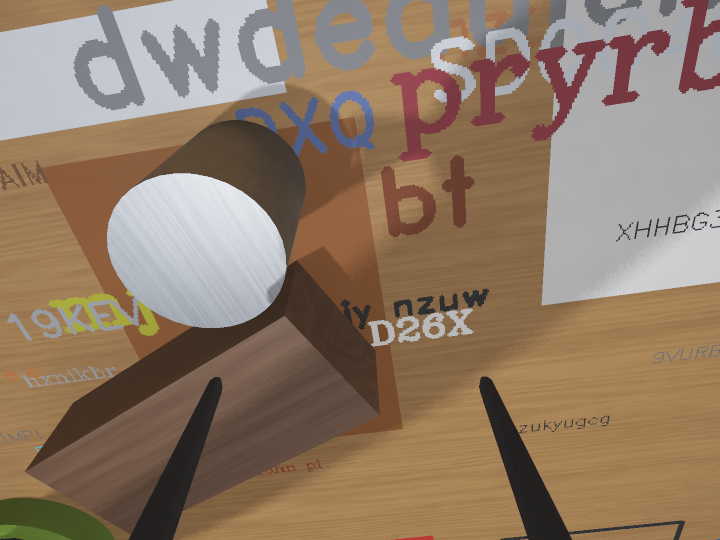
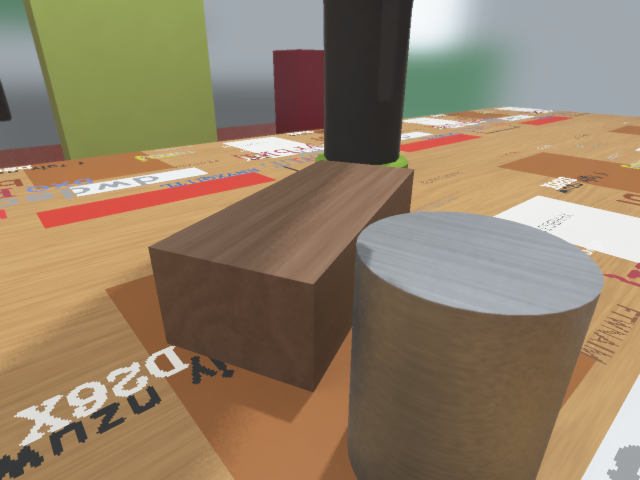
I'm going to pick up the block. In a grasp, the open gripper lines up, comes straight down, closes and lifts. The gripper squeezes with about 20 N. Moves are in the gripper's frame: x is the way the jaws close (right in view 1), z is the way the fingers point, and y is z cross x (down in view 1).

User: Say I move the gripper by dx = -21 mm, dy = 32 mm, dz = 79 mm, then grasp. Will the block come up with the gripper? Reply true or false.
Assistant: false

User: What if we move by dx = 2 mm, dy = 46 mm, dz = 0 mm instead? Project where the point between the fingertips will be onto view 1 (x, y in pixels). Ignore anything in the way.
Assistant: (359, 496)

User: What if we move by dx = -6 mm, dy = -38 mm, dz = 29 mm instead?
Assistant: (327, 194)

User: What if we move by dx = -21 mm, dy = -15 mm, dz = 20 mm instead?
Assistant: (272, 290)

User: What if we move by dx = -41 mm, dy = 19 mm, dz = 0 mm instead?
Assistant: (198, 436)

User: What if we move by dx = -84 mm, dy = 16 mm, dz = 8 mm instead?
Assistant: (50, 406)

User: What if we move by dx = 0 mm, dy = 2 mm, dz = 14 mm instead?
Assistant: (351, 352)

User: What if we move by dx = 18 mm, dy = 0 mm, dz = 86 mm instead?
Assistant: (394, 233)
